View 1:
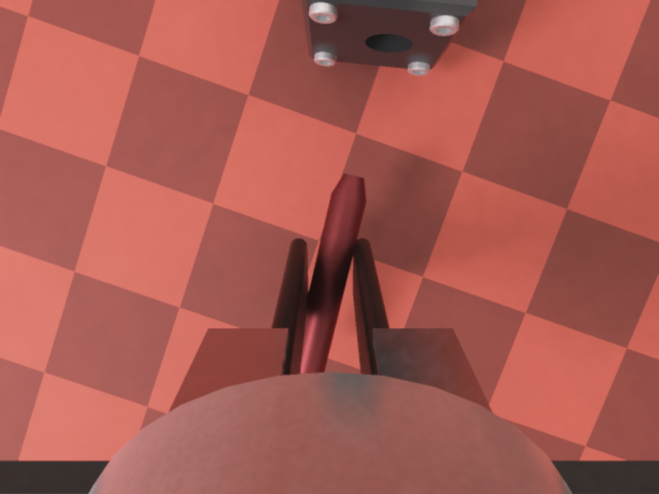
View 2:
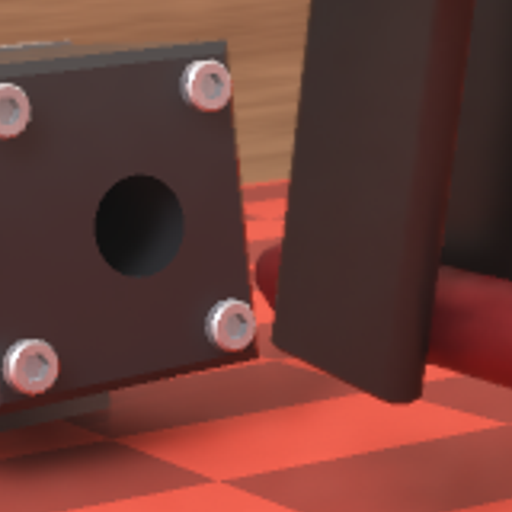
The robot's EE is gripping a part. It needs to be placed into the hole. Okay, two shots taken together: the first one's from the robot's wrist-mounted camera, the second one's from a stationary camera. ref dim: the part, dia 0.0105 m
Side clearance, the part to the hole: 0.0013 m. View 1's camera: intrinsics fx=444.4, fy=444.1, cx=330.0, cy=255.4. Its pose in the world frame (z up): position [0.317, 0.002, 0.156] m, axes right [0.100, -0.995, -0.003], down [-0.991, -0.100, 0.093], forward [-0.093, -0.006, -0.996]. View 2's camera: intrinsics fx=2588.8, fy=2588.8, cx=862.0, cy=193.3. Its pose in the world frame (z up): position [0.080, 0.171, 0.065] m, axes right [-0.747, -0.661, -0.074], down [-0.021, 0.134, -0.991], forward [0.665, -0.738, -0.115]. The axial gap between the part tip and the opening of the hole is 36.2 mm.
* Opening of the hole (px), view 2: (139, 226)
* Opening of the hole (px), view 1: (388, 43)
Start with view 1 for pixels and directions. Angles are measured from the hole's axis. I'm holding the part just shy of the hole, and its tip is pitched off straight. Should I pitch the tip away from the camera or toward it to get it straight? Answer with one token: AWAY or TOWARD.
AWAY
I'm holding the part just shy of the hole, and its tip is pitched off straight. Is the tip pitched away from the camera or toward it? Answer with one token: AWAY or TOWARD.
TOWARD
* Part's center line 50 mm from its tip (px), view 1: (315, 336)
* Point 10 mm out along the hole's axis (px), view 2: (185, 228)
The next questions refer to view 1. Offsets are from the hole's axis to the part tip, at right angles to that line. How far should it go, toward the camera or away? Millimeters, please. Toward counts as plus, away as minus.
+3 mm
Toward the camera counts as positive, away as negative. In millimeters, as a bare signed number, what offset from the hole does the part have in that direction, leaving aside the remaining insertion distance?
-3
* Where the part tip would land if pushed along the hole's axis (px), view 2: (104, 259)
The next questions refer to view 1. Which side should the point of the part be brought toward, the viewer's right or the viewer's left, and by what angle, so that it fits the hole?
The viewer's left, 8°
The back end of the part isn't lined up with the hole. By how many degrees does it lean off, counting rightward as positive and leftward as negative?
-8°
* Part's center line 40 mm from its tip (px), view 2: (466, 322)
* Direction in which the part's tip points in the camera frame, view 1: [0.23, -0.96, -0.16]
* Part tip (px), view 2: (277, 271)
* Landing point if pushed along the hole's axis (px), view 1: (367, 46)
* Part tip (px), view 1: (354, 175)
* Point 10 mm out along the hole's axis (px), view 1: (384, 81)
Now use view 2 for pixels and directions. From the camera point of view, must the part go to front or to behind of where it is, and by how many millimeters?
To behind, 5 mm
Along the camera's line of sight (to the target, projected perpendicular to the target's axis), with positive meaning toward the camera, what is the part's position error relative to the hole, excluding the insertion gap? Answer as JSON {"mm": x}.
{"mm": 5}
